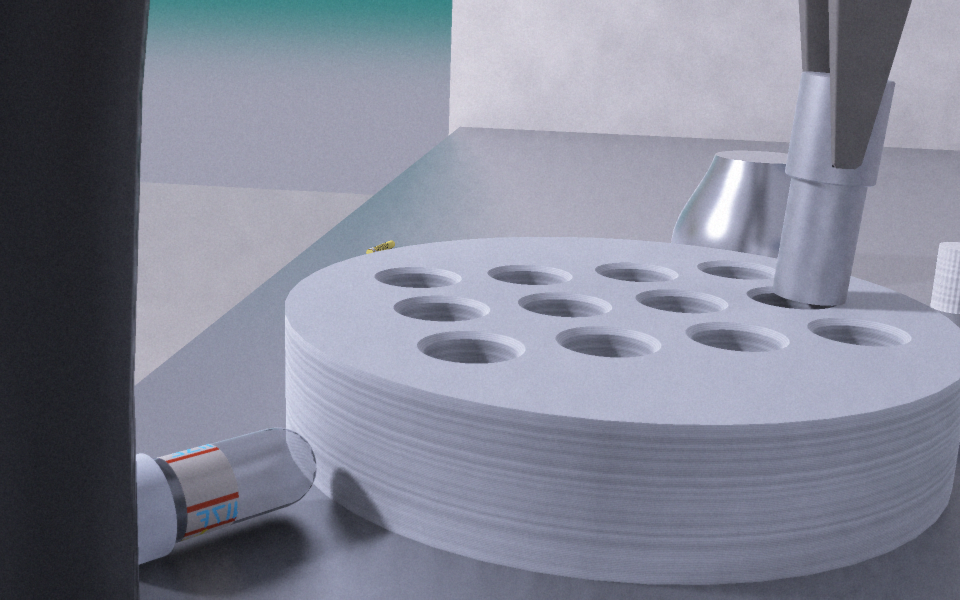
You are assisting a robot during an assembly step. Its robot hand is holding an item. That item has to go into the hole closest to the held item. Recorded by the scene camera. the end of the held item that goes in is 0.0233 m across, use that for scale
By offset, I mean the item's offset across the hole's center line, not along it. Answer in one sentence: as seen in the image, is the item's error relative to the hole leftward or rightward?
Its error is rightward.

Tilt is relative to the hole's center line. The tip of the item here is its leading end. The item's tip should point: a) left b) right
b
